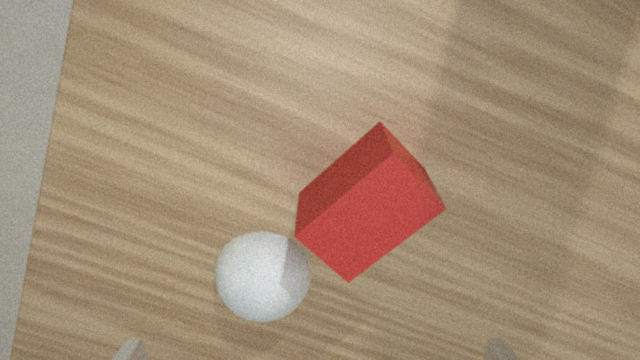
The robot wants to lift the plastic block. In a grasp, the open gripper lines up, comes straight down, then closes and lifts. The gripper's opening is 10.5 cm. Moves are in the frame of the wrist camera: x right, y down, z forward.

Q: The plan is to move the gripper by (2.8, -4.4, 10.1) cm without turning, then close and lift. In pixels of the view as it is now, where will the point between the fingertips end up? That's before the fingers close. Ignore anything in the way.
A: (367, 200)

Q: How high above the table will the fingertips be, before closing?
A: 3.1 cm

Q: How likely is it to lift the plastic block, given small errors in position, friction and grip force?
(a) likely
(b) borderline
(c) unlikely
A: a

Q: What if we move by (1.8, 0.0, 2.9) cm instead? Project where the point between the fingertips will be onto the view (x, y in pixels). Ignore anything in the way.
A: (364, 324)

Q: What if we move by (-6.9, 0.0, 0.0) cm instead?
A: (93, 355)

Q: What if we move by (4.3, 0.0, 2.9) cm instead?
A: (429, 324)
